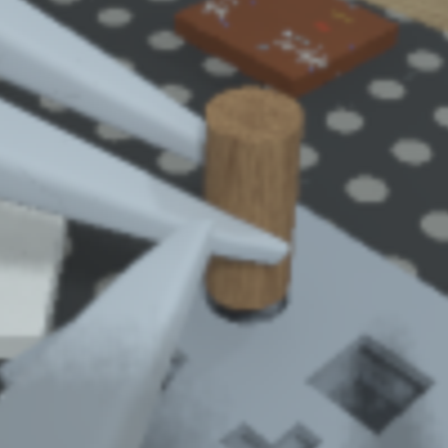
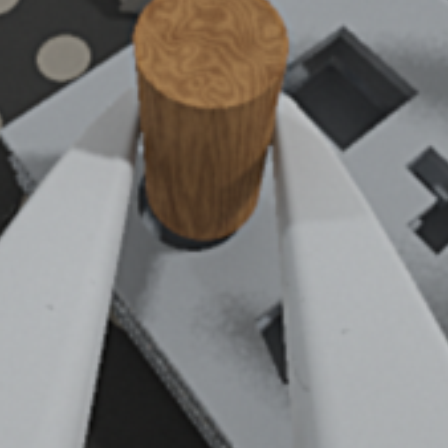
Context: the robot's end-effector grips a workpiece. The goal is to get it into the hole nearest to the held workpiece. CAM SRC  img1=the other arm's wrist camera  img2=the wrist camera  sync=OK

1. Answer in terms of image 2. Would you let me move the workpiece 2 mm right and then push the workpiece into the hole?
Not yet. That move goes the wrong way. Shift the workpiece 2 mm left. Then slide it straight in.
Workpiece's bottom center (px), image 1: (247, 279)
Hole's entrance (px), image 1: (247, 293)
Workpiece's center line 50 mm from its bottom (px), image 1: (253, 140)
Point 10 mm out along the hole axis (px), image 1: (248, 268)
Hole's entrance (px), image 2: (192, 197)
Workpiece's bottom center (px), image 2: (202, 185)
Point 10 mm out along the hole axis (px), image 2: (193, 179)
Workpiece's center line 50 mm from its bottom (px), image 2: (209, 66)
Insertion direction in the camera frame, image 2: [0.04, 0.55, 0.84]
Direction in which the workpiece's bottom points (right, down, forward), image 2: [0.04, 0.55, 0.84]
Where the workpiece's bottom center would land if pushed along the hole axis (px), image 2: (202, 199)
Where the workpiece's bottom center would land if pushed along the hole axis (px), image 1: (246, 298)
